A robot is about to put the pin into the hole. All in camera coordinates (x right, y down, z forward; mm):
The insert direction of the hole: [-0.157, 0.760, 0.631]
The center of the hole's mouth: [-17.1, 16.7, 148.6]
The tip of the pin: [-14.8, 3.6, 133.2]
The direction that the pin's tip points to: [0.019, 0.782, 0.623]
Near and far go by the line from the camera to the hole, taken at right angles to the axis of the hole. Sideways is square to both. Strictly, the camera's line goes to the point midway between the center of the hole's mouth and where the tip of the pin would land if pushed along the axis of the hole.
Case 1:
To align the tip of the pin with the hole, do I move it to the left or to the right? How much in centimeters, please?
0.08 cm right
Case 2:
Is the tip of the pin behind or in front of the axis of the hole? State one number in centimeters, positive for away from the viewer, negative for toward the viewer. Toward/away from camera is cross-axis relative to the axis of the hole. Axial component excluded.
-0.35
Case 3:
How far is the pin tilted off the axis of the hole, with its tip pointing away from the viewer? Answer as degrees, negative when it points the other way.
-1.2
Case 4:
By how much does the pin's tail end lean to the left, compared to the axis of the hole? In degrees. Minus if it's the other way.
10.1
